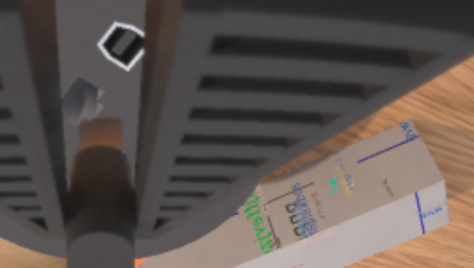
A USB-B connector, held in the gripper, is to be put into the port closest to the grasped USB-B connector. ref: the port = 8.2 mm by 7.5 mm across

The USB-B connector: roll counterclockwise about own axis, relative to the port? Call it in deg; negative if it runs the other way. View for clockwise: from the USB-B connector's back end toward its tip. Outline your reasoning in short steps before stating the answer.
Across its tip, its midline runs from [79, 137] to [121, 137]
Matched to the port, that would run from [83, 127] to [117, 147]
So it's rolled about 34° counterclockwise
=> +34
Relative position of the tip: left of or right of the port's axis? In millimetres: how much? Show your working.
Tip at [100, 137], port at [123, 44]
Gap along the axis ≈ 32.5 mm
Pushed straight in, it lands at [113, 49]
Its miss has a component of 9.2 px left
Scale that way ≈ 4.69 px/mm
Offset = 9.2 / 4.69 = 2.0 mm
=> Left, 2.0 mm
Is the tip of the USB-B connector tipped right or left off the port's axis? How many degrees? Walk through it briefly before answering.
Tip at [100, 137]
30 mm back along its center line: [100, 239]
If it were straight, that would be at [82, 259]
The difference has a component of 15.1 px right
At about 7.04 px/mm, that's 15.1 / 7.04 = 2.1 mm
Its back end leans asin(2.1 / 30) = 4° that way, so its tip points left
=> Left, 4°
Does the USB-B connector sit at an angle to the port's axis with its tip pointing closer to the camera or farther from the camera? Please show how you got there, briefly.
If it were straight, the USB-B connector would be seen about 36° from end-on
It's seen about 29° from end-on
Its back end leans 36 - 29 = 7° closer to the camera, so its tip points farther from the camera
=> Farther
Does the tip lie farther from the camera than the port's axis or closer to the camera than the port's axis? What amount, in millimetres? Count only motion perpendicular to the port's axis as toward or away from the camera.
Farther, 1.6 mm
